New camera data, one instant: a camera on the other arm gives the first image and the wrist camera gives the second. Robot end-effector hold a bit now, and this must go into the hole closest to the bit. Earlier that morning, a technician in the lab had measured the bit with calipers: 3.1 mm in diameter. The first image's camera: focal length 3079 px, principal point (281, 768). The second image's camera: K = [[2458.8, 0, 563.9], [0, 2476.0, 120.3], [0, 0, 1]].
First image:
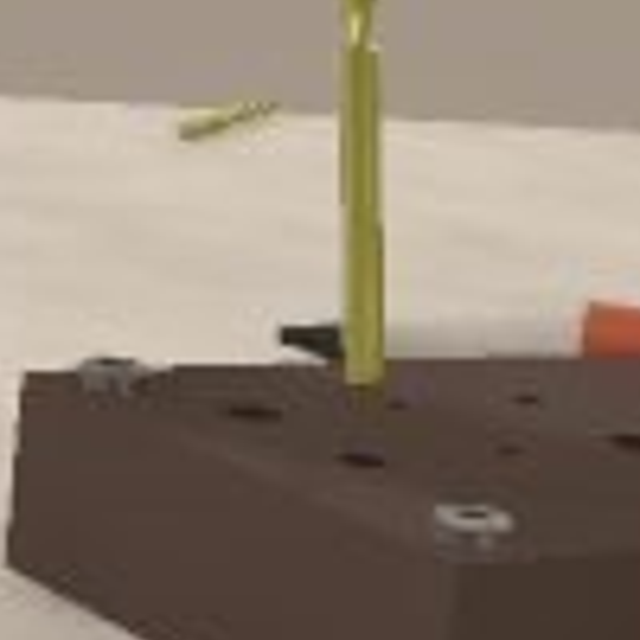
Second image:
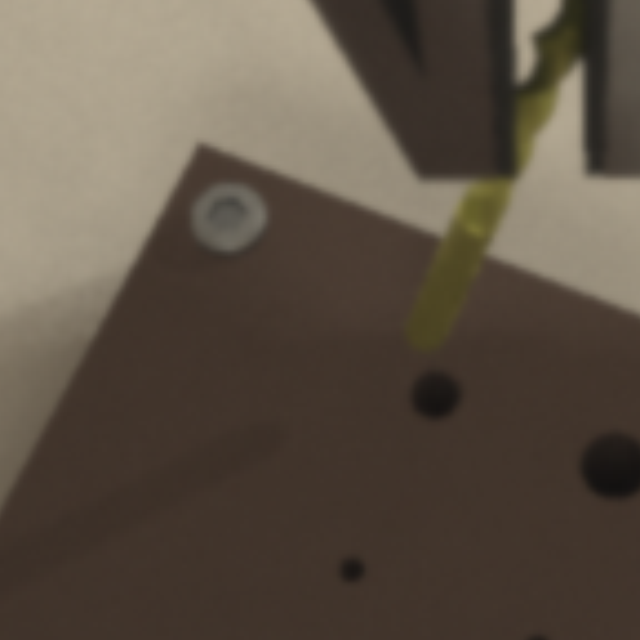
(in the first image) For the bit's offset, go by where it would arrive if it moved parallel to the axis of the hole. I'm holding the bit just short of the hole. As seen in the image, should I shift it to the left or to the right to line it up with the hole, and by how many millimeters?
To the right, 1 mm
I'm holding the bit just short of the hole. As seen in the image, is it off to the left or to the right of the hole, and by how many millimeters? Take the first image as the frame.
To the left, 1 mm
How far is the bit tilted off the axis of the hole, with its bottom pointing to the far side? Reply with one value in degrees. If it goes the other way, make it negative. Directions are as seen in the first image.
-7.9
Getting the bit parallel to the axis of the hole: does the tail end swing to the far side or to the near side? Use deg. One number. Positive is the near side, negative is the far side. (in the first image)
+7.9
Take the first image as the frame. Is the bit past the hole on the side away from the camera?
No
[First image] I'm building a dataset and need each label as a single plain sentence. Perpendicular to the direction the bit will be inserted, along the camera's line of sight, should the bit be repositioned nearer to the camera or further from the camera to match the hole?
It should be repositioned further from the camera.
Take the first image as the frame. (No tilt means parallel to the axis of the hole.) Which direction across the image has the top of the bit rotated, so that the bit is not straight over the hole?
Left
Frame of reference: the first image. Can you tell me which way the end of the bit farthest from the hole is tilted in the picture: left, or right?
Left
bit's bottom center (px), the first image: (365, 385)
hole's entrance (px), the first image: (364, 460)
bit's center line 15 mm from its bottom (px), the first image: (360, 183)
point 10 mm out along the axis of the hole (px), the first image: (381, 332)
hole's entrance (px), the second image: (434, 392)
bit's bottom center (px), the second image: (425, 332)
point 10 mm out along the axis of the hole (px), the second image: (427, 344)
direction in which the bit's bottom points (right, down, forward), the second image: [-0.20, 0.40, 0.90]
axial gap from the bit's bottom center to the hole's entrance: 6 mm
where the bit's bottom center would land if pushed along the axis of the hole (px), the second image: (429, 363)
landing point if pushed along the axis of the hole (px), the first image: (354, 465)
